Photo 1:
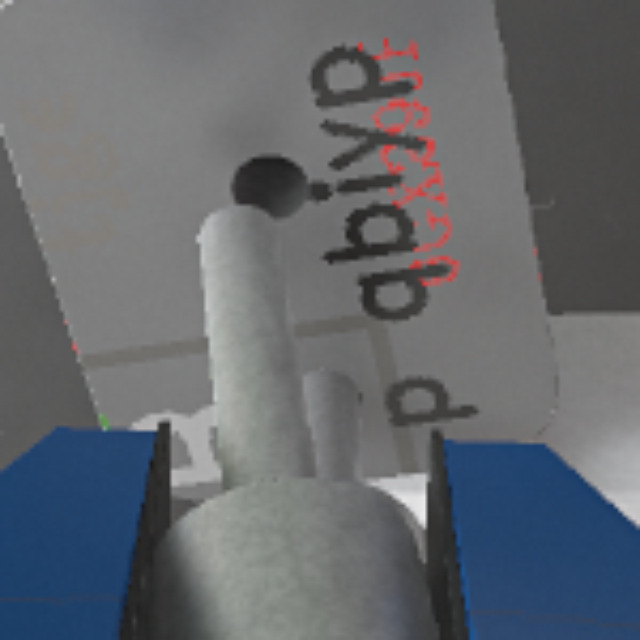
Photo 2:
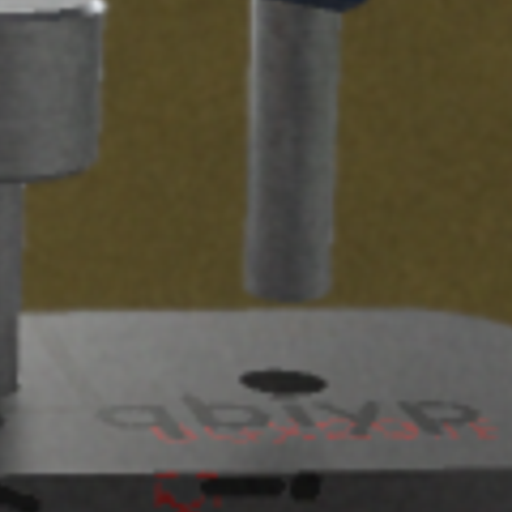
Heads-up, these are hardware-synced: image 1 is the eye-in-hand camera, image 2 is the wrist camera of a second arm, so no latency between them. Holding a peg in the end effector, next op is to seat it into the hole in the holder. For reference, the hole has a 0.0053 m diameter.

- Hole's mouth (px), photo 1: (270, 188)
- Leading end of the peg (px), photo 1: (238, 236)
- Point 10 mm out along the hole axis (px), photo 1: (265, 280)
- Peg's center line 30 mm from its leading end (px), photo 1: (291, 636)
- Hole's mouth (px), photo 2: (283, 382)
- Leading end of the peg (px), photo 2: (287, 286)
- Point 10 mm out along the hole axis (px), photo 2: (292, 222)
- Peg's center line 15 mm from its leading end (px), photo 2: (295, 51)
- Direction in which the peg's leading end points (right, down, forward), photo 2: [0.05, 0.93, 0.38]
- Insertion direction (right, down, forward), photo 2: [0.00, 0.97, 0.26]
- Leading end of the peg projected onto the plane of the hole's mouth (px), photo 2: (281, 373)
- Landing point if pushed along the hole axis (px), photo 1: (242, 187)
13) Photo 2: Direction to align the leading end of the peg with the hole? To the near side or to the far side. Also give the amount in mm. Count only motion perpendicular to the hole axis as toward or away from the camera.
Near side, 2 mm
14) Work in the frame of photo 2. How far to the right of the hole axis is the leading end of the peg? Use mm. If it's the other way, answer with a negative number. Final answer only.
0
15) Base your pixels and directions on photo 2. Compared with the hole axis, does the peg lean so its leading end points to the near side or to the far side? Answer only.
Far side
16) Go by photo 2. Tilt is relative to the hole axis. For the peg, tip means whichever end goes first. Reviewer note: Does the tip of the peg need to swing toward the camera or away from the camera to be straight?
The tip needs to swing 8° toward the camera.
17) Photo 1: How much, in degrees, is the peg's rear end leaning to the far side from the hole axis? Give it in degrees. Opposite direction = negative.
1
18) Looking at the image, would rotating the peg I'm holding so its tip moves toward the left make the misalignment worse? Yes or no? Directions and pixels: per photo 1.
Yes
